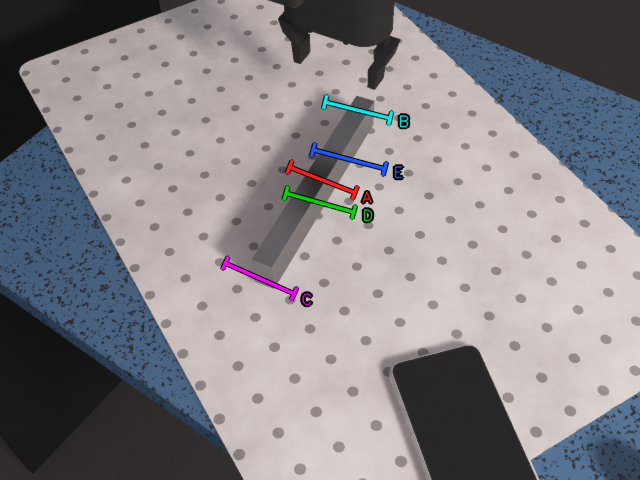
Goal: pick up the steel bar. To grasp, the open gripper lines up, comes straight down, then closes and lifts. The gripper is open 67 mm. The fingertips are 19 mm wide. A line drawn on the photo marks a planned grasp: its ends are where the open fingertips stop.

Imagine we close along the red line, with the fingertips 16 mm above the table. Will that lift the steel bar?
Yes.
